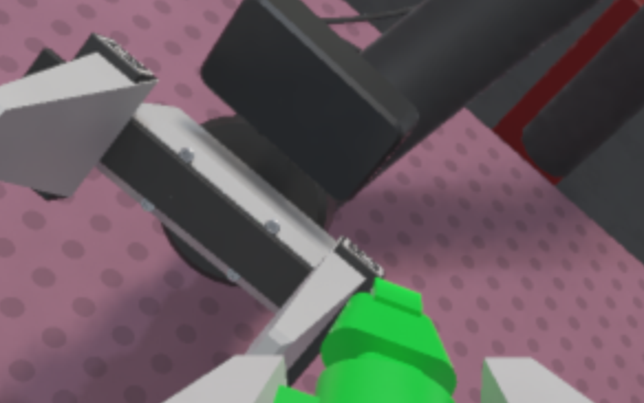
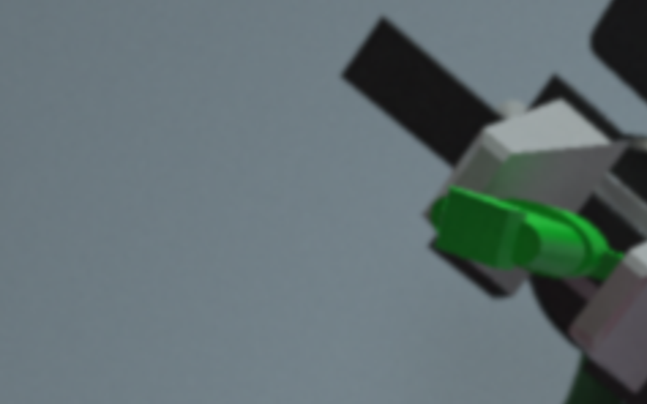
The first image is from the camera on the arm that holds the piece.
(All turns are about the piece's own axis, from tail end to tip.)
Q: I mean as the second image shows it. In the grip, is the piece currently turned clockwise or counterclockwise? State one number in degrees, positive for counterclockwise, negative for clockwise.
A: 21
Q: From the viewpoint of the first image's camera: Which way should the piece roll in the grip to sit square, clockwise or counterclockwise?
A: Counterclockwise
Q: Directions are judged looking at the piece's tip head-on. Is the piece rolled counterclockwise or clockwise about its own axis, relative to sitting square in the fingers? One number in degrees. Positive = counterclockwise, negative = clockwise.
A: 21
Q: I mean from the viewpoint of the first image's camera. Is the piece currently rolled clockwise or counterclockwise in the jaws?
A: Clockwise
